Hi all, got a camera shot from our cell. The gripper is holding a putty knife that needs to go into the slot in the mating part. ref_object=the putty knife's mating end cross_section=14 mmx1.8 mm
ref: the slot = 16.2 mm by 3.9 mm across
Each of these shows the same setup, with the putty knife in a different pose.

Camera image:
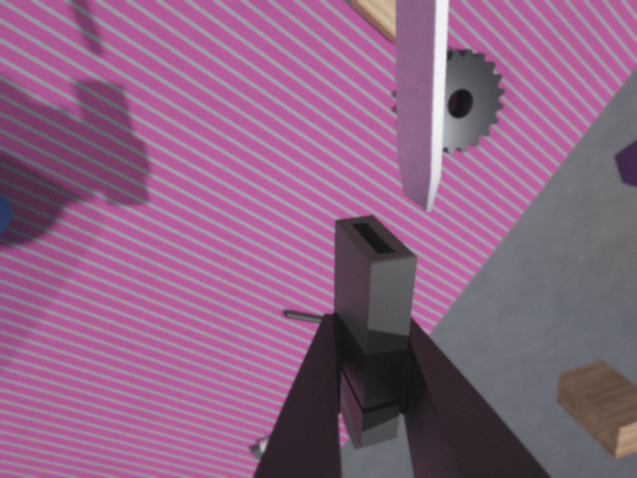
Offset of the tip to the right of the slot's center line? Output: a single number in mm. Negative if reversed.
8.8
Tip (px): [416, 202]

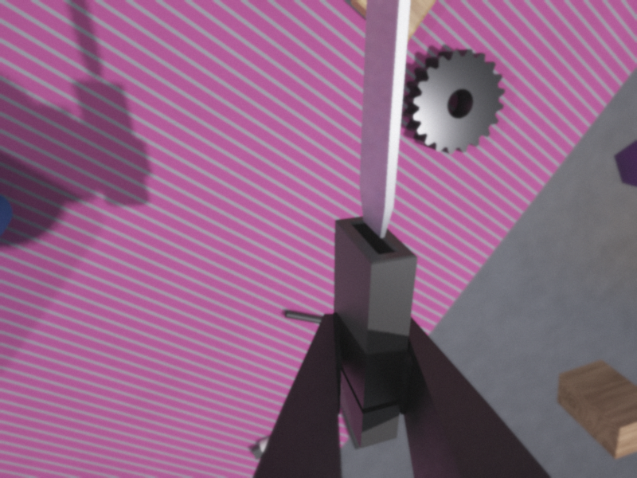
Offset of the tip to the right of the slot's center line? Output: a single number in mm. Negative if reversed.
0.0
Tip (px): [373, 228]

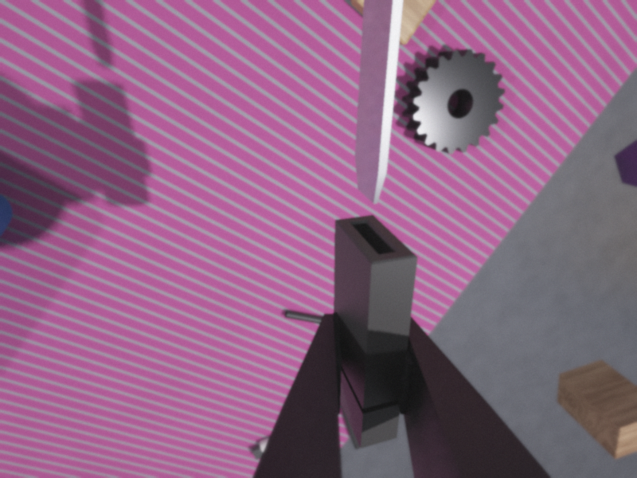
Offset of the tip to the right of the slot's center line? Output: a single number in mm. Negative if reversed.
-1.8
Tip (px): [367, 196]

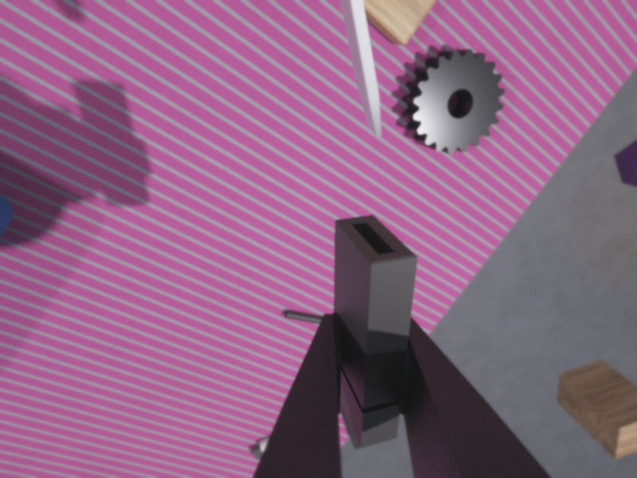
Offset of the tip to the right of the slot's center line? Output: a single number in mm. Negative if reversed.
-1.0
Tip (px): [374, 130]

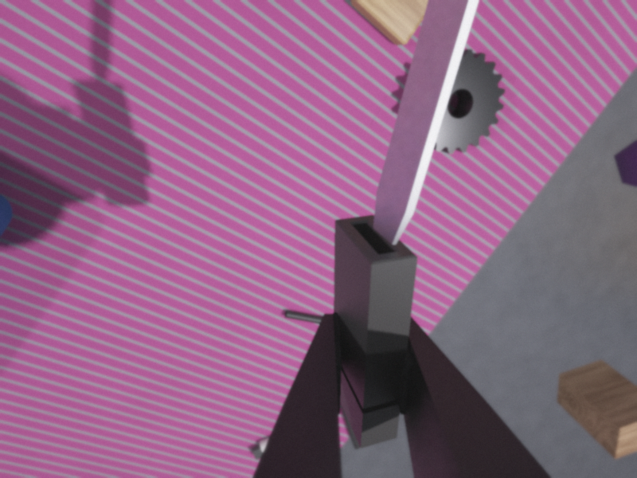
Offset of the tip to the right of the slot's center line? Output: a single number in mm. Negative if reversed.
2.5
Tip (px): [384, 235]

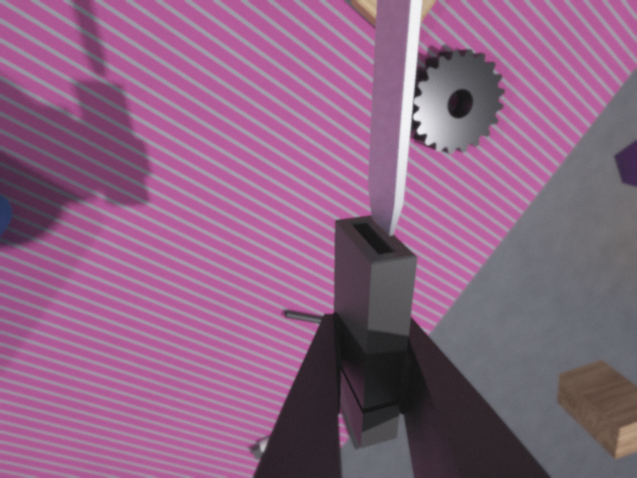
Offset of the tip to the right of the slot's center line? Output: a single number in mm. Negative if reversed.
1.9
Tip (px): [381, 226]

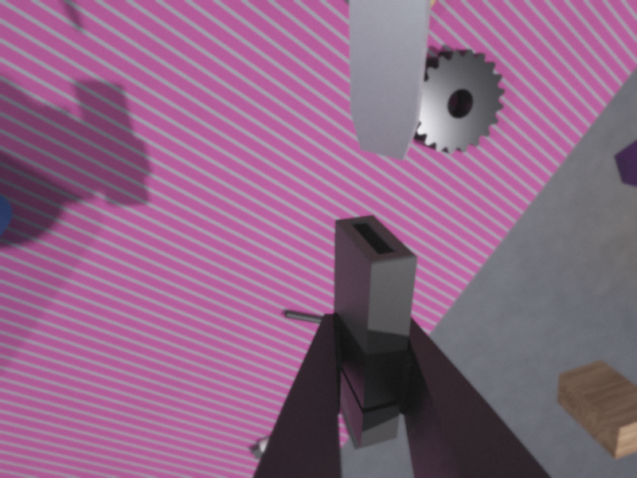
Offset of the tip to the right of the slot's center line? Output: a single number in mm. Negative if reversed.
0.9
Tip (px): [382, 154]

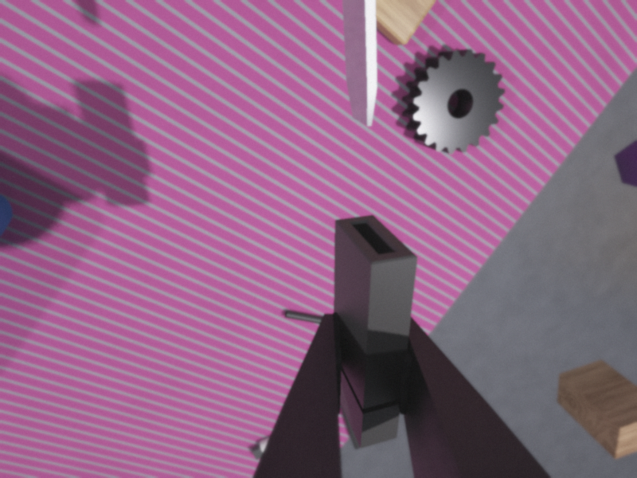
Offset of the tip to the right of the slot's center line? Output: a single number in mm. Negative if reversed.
-3.8
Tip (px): [361, 121]
